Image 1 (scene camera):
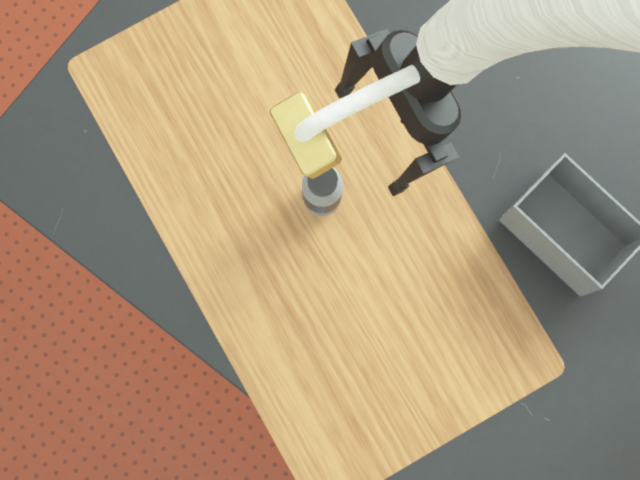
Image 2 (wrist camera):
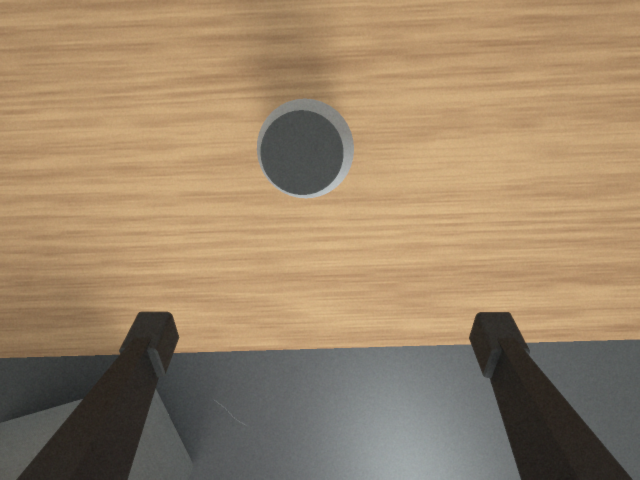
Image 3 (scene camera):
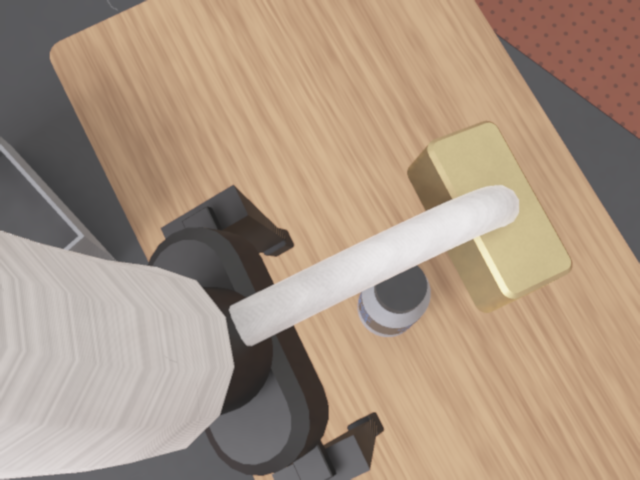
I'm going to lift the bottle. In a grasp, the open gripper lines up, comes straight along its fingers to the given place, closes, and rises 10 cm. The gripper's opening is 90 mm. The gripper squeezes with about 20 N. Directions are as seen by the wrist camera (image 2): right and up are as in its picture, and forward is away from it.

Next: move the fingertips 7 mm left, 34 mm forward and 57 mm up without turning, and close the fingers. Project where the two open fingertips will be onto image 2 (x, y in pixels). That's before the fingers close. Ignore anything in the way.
(189, 161) and (421, 160)

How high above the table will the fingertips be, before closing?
65 mm

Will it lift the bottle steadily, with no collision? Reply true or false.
true
